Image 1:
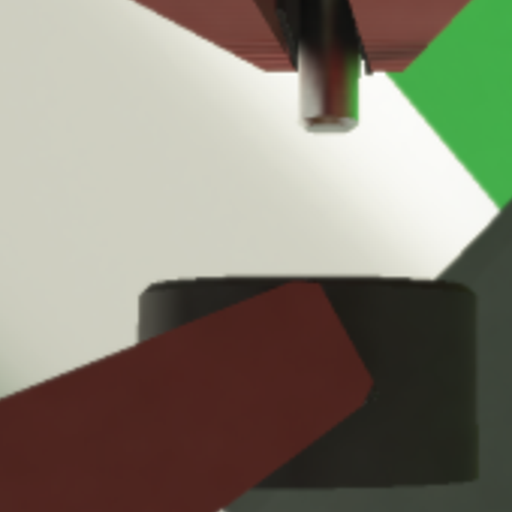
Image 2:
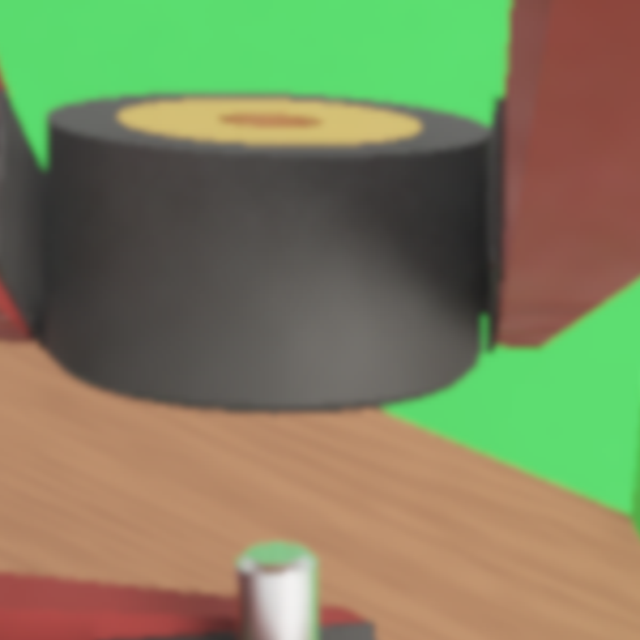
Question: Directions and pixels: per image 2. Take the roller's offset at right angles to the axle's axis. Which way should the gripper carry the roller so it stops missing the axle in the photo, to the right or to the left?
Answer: It should carry it to the right.

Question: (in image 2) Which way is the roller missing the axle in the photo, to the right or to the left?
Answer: It's missing it to the left.

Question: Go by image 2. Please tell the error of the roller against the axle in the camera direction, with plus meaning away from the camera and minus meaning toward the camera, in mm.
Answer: -1.2 mm

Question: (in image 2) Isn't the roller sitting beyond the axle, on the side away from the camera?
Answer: No

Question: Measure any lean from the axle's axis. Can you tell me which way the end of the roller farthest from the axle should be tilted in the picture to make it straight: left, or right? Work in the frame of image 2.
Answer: Left

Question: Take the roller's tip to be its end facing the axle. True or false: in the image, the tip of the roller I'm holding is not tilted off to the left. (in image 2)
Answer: False
